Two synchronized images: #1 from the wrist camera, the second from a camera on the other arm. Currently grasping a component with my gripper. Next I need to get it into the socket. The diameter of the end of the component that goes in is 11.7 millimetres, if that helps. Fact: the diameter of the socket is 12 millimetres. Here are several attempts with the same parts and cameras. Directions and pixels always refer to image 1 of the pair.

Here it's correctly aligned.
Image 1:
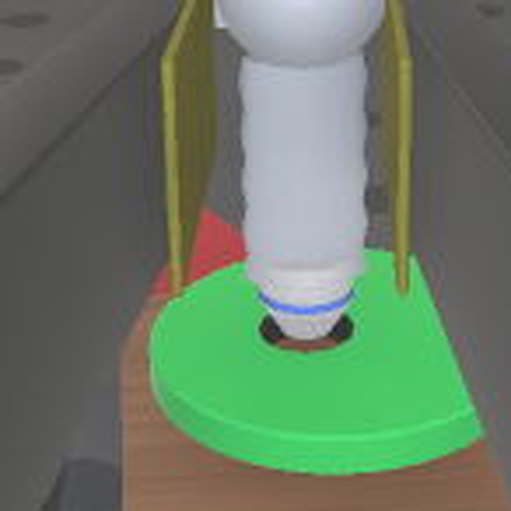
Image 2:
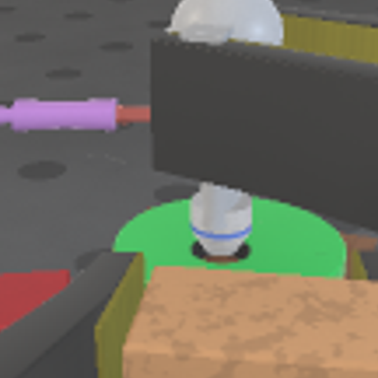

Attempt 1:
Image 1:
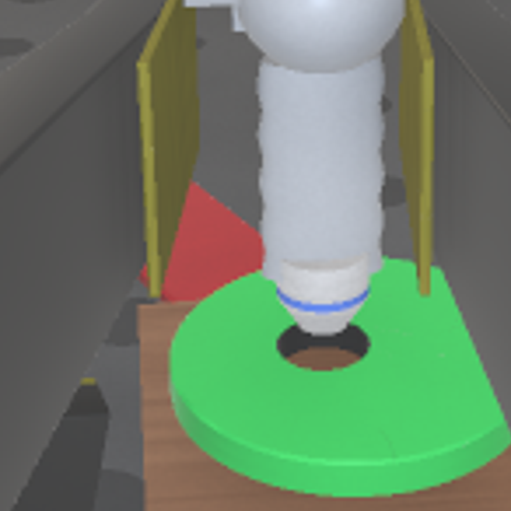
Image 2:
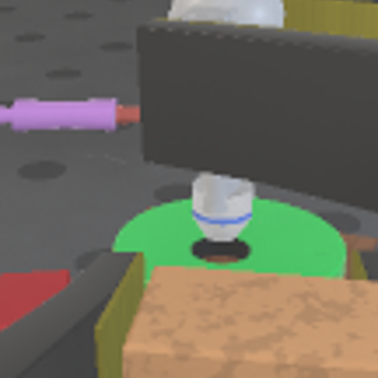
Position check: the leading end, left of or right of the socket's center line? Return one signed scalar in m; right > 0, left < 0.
0.000
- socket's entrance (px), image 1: [323, 343]
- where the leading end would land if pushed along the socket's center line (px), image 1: [323, 343]
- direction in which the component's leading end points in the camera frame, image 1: [0.00, 0.94, 0.33]

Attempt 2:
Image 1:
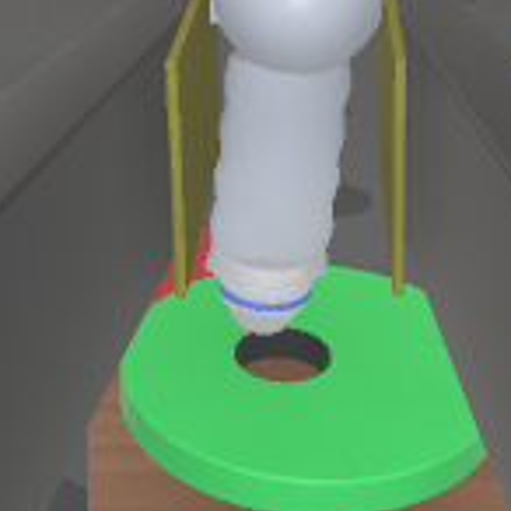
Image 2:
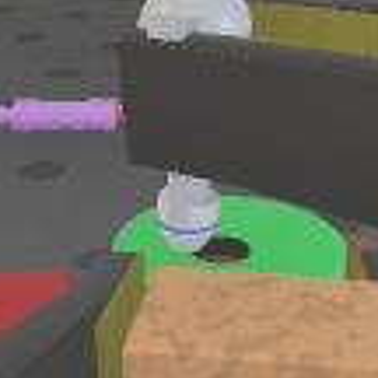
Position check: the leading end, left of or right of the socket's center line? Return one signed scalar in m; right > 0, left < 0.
-0.003
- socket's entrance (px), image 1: [282, 354]
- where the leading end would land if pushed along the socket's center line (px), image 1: [260, 326]
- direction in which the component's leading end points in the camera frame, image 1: [-0.12, 0.94, 0.32]

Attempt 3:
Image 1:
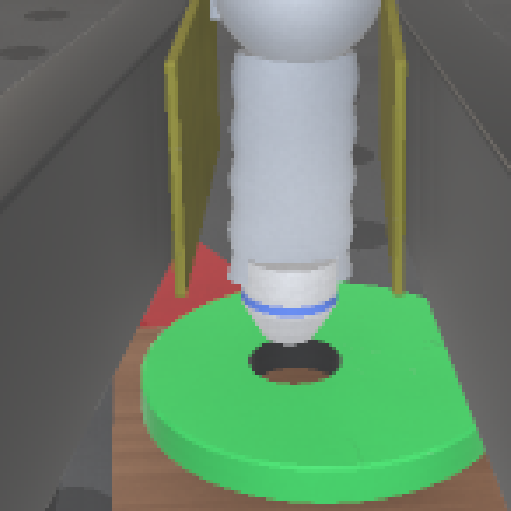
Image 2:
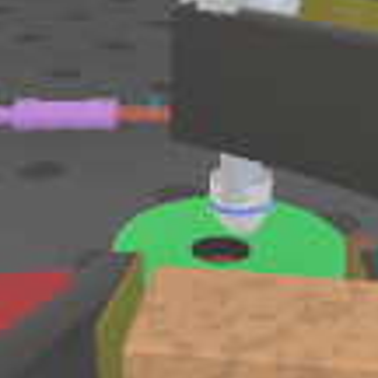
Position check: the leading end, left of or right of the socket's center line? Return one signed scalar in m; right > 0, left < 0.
-0.001
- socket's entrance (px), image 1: [295, 359]
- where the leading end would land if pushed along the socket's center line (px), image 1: [288, 377]
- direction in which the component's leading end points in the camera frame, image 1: [-0.03, 0.98, 0.21]

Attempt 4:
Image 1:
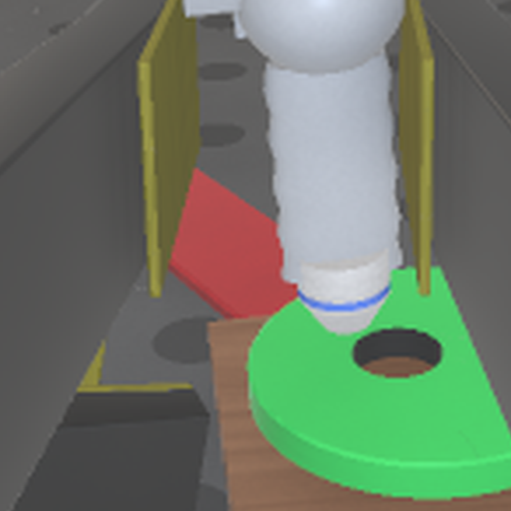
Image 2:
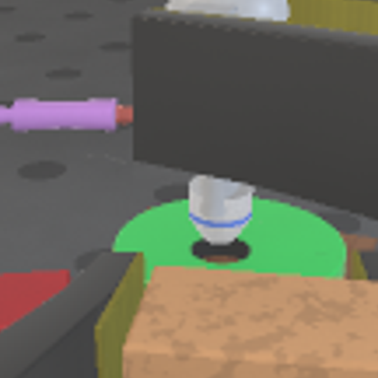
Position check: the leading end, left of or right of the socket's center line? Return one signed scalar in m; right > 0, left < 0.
-0.006
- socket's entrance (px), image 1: [397, 352]
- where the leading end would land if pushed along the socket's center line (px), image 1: [348, 364]
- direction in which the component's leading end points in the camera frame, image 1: [0.07, 0.94, 0.33]
